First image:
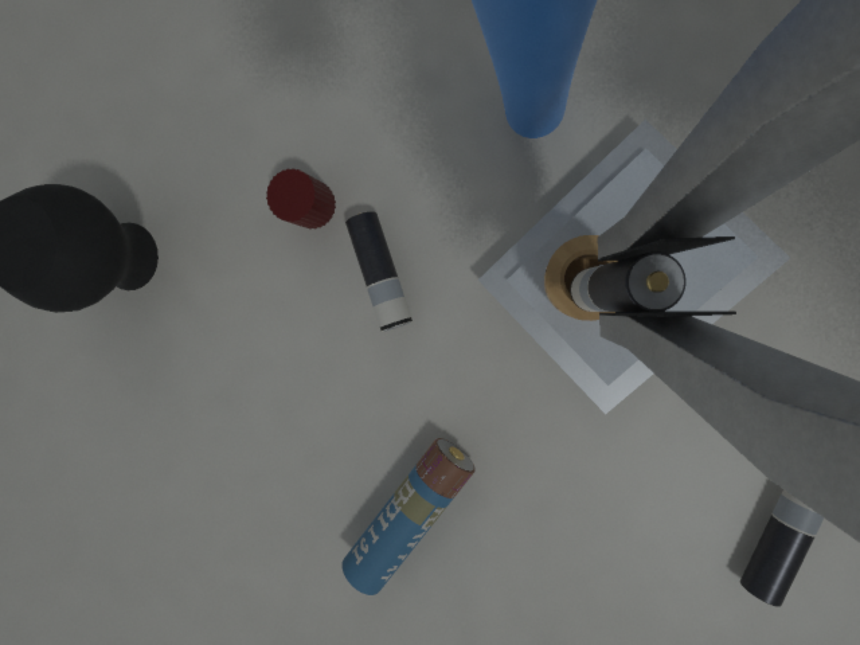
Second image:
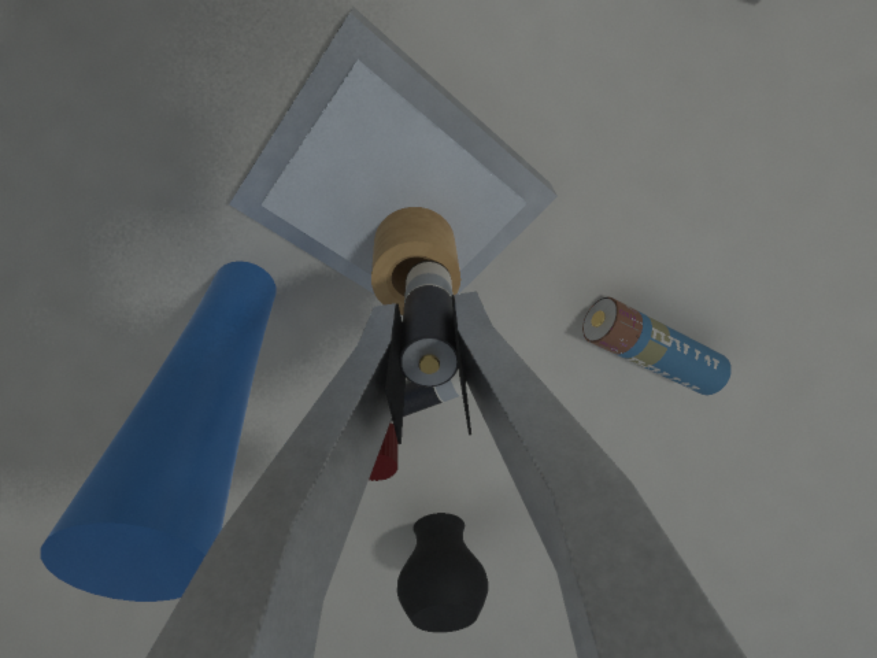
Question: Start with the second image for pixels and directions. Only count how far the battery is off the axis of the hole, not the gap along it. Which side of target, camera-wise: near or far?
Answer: Near.
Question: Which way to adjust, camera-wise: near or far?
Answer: Far.
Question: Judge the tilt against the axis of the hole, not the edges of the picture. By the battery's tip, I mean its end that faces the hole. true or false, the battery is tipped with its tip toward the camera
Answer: false
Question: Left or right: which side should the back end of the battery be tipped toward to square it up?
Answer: Right
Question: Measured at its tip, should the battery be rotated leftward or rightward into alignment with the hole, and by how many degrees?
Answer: Leftward, 1.8°
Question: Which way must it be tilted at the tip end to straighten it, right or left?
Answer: left
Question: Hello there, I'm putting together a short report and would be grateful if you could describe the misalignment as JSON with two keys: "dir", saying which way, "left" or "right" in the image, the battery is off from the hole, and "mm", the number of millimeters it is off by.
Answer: {"dir": "right", "mm": 4.1}
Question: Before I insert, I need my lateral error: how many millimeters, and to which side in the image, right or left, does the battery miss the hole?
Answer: 4.1 mm, right
